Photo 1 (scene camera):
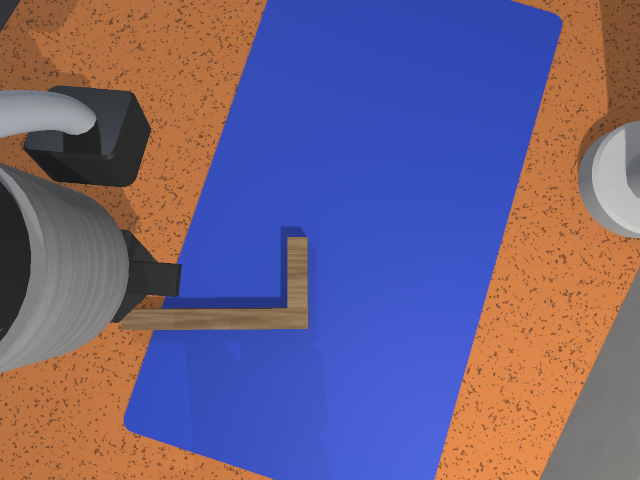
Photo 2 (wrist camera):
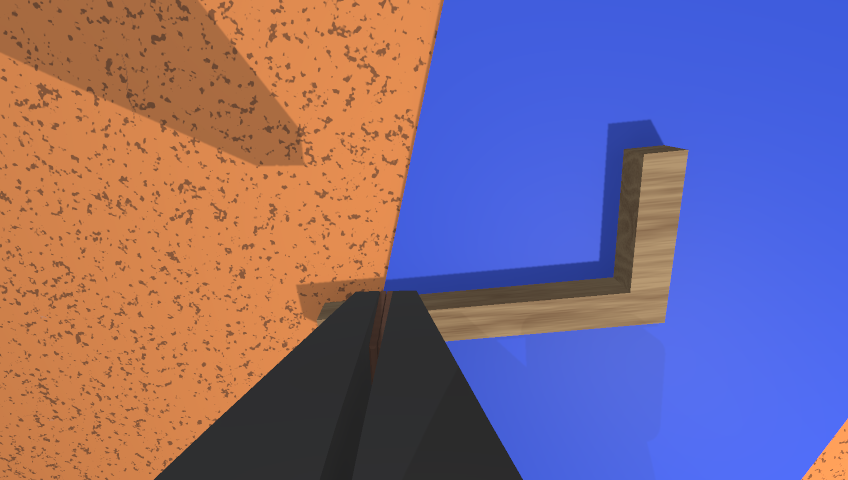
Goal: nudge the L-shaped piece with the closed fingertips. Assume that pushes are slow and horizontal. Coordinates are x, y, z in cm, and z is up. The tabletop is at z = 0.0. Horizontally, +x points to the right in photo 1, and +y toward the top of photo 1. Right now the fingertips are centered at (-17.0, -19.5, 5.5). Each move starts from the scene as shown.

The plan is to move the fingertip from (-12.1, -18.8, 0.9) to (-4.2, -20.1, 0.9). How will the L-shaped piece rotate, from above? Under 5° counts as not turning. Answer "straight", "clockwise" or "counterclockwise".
clockwise

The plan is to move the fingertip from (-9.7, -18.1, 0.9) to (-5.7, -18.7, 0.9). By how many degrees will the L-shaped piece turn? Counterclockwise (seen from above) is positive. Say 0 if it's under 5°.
-15

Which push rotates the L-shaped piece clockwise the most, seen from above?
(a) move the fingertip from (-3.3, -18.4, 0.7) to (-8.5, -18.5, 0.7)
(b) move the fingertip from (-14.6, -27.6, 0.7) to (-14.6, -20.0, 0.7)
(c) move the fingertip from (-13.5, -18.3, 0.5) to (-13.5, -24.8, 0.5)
(b)

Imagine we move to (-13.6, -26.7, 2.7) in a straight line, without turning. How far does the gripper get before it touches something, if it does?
All the way

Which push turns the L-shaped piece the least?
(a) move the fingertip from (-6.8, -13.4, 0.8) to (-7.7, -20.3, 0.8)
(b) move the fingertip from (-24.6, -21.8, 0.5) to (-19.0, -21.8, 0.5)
(b)

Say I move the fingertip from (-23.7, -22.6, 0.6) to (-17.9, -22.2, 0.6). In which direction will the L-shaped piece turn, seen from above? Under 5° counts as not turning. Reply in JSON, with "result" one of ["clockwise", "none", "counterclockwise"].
{"result": "none"}

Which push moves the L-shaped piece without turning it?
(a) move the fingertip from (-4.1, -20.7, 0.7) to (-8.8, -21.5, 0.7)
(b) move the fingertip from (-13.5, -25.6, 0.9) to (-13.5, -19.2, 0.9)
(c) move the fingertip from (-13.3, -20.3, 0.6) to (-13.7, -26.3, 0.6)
(a)

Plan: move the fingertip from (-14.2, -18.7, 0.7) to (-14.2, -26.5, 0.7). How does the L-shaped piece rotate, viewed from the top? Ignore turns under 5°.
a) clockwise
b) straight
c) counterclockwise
c

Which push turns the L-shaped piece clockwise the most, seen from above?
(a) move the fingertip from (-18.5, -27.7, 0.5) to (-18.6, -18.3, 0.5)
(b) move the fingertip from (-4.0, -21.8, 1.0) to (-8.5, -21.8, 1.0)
(a)
